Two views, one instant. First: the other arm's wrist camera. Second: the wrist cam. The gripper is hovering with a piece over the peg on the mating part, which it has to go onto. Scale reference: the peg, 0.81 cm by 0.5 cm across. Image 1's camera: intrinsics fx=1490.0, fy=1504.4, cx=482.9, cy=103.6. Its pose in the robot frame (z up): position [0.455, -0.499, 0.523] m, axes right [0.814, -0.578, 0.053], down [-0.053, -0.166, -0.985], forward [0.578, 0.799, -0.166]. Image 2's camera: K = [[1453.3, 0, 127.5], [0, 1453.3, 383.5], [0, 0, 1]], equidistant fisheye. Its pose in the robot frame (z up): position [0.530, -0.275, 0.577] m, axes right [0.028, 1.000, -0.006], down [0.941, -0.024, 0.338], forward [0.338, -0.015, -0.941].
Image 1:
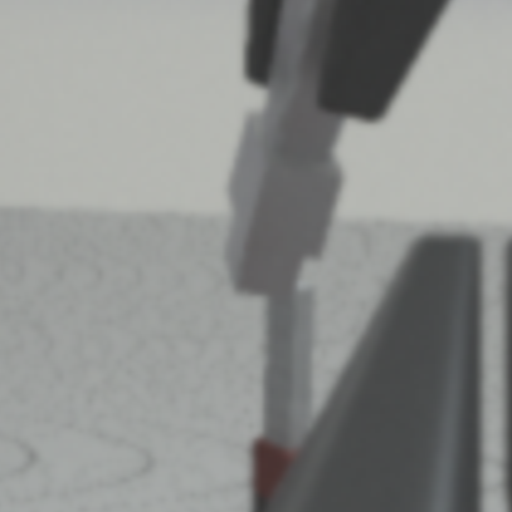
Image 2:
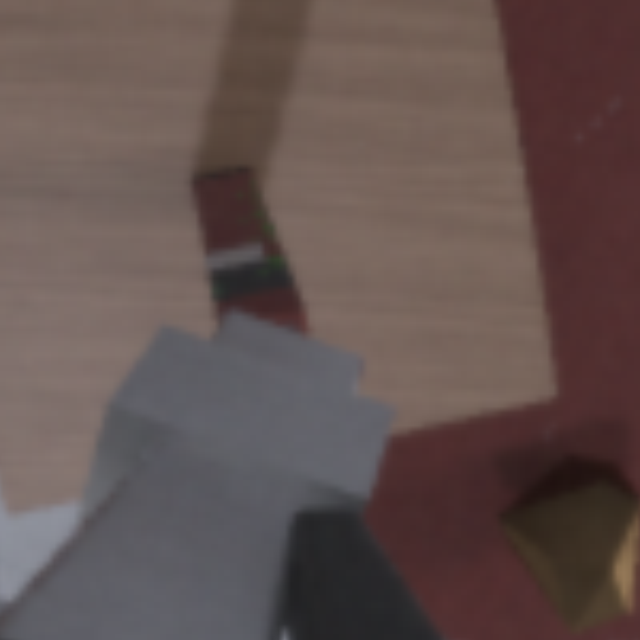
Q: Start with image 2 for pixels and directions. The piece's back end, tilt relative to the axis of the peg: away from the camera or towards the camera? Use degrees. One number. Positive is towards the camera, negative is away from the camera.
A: -1
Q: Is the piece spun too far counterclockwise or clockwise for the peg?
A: Clockwise
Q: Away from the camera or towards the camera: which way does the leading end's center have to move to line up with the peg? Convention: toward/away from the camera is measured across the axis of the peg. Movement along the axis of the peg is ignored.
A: Away
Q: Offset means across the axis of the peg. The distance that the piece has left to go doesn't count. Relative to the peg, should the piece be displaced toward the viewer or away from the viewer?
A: Away from the viewer
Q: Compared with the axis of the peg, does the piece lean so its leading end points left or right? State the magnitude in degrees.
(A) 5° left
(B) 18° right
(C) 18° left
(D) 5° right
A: B
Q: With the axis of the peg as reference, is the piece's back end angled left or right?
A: Left
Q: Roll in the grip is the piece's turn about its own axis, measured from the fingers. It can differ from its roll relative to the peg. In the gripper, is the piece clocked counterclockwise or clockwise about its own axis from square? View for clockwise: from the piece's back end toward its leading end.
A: Clockwise
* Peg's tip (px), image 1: [291, 282]
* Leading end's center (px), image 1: [257, 275]
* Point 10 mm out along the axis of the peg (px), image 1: [292, 230]
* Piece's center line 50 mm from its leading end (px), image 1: [328, 24]
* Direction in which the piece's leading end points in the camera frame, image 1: [-0.29, 0.90, 0.33]
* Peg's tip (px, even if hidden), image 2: [293, 445]
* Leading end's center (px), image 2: [281, 381]
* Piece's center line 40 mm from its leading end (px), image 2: [172, 606]
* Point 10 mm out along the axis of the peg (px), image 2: [304, 485]
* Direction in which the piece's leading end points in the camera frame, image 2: [0.29, -0.42, 0.86]
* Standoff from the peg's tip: 3 mm
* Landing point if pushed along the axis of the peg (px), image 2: [278, 372]
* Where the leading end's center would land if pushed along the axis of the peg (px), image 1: [257, 290]
